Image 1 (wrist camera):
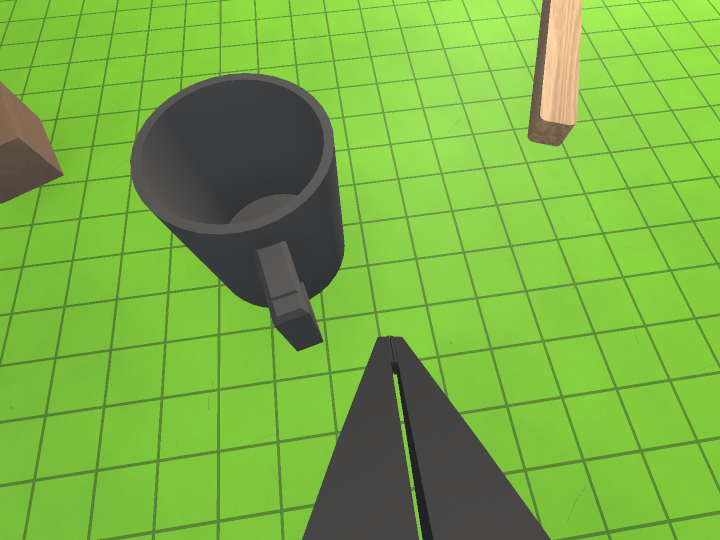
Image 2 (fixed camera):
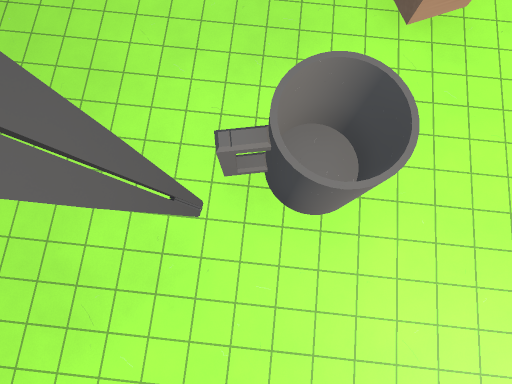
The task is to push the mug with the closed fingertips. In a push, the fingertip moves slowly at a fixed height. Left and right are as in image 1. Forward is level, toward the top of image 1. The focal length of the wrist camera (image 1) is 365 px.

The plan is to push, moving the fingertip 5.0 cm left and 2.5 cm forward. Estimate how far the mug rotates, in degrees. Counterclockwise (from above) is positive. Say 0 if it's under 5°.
-28
